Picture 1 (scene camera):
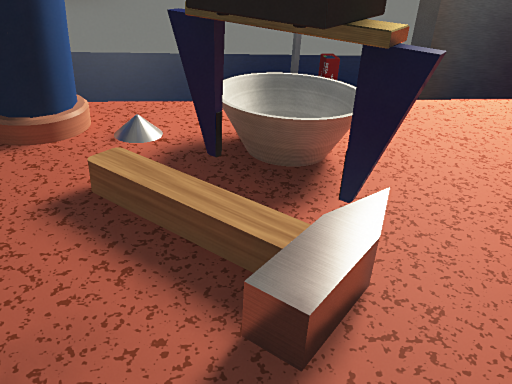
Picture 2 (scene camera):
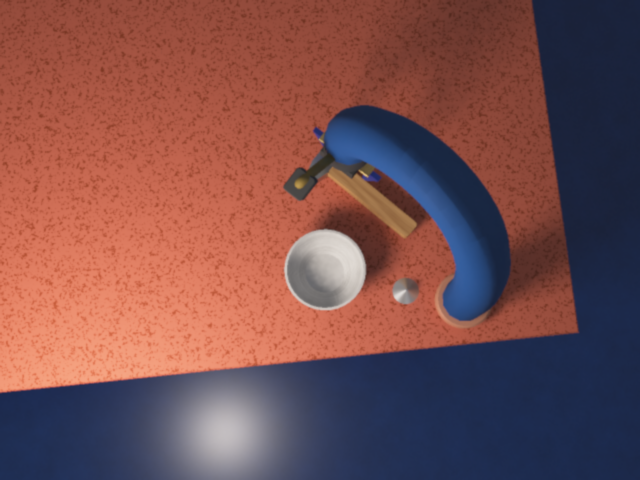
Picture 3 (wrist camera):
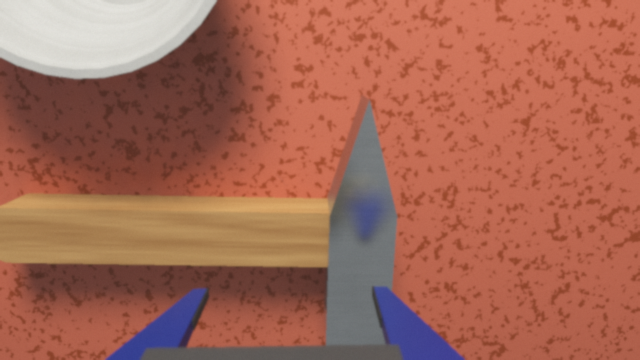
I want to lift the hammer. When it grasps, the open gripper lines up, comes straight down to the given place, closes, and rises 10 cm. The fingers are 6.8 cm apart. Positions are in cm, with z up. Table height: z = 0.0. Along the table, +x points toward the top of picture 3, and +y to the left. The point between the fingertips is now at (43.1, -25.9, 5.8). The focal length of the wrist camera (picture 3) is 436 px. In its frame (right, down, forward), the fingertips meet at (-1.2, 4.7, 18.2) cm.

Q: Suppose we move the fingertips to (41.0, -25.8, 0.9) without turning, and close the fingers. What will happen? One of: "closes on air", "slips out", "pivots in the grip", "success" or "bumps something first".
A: bumps something first

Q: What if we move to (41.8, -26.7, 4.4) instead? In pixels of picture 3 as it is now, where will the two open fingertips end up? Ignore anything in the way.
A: (237, 302) and (385, 300)

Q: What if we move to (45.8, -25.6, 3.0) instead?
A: (214, 209) and (361, 208)

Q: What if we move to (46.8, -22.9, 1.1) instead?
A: (166, 178) and (302, 176)
